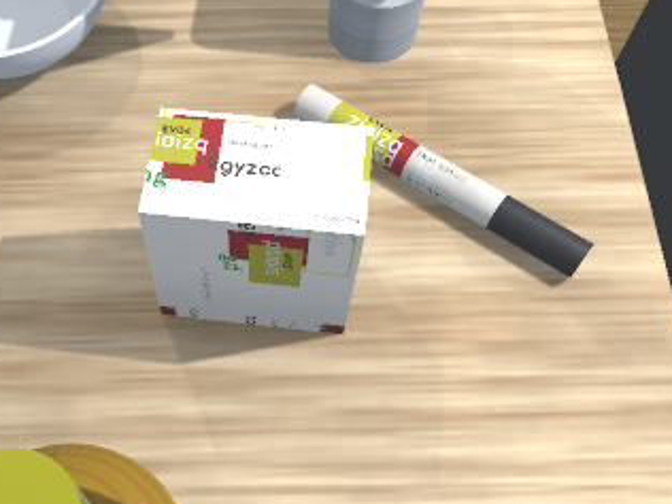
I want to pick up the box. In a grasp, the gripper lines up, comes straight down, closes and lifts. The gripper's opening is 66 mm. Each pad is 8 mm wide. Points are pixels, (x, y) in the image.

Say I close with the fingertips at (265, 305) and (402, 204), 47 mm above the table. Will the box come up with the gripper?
No.
